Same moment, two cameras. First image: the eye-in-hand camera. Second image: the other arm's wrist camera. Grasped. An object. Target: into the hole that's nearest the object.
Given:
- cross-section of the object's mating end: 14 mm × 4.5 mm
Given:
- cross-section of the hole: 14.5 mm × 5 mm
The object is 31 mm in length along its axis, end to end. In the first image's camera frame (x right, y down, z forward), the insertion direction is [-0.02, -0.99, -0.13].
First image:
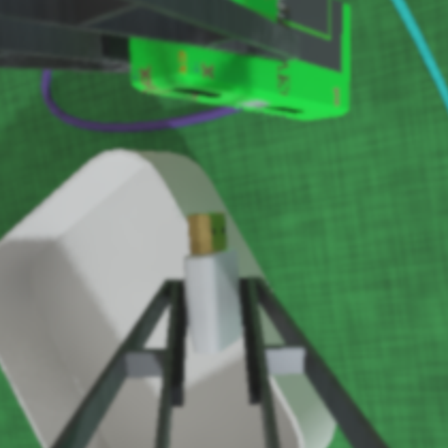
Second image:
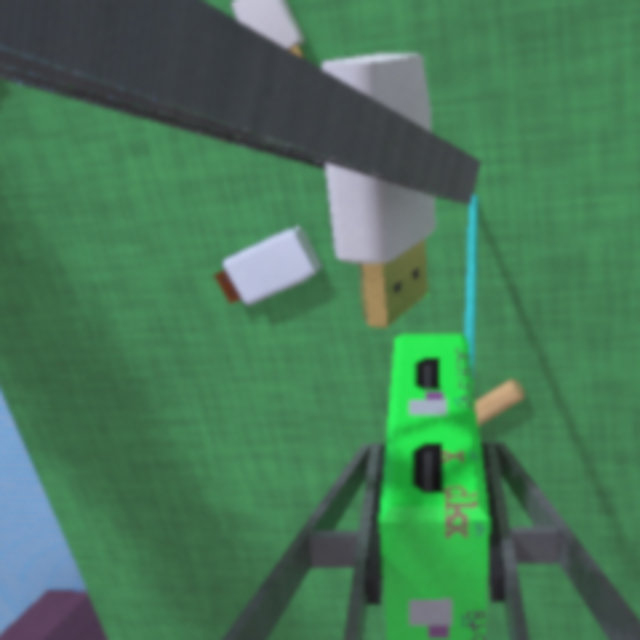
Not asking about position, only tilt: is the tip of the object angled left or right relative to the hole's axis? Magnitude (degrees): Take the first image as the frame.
3° left
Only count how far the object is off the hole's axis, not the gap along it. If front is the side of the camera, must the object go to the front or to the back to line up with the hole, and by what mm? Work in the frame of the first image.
To the back, 4 mm.
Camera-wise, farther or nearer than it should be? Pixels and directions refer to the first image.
Nearer
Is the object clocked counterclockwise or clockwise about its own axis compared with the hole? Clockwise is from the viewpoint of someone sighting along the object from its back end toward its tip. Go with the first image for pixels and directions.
Clockwise
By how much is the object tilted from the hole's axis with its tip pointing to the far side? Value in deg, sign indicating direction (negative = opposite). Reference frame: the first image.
0
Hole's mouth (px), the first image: [198, 93]
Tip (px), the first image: [208, 212]
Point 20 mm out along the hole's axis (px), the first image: [200, 181]
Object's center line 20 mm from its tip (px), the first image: [214, 299]
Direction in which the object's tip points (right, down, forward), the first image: [-0.07, -0.99, -0.13]
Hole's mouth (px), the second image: [427, 466]
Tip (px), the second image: [393, 309]
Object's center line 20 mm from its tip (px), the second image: [382, 155]
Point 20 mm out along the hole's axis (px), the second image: [425, 351]
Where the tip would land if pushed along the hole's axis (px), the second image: [401, 474]
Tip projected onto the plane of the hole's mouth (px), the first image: [205, 89]
